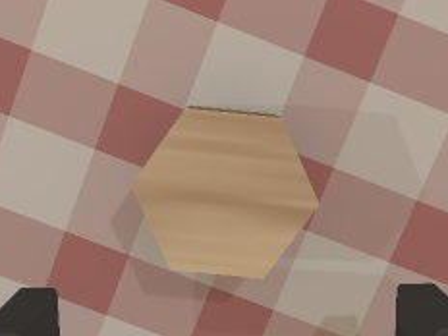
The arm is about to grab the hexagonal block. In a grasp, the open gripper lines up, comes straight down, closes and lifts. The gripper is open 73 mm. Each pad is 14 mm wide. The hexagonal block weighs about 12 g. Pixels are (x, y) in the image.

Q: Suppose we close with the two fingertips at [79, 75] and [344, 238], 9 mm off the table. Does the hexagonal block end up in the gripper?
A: Yes
